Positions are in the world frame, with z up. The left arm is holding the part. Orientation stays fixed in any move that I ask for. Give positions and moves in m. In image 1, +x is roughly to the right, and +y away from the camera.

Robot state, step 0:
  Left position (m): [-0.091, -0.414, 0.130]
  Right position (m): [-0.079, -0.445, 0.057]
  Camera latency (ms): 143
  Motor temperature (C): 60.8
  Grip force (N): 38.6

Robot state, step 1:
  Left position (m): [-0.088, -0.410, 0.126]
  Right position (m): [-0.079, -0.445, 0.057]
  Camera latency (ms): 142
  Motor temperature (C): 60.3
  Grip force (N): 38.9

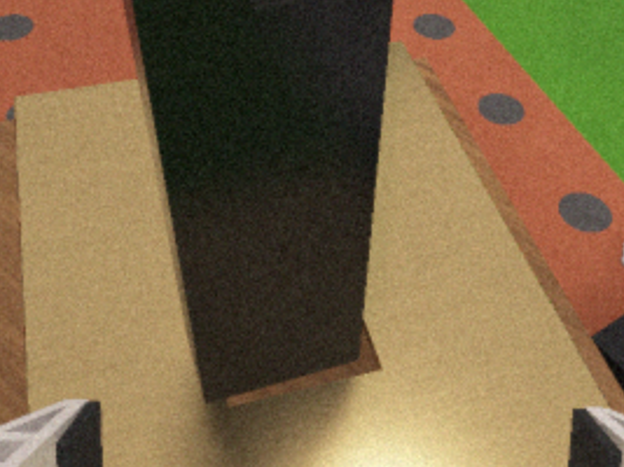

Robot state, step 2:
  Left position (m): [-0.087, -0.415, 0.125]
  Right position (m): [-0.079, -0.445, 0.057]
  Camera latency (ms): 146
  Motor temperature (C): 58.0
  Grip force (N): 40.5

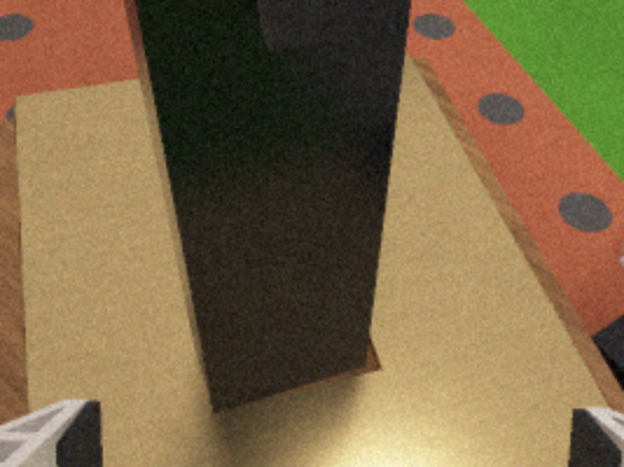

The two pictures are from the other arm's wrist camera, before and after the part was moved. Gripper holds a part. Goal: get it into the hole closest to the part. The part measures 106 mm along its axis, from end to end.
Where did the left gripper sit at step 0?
[-0.091, -0.414, 0.130]
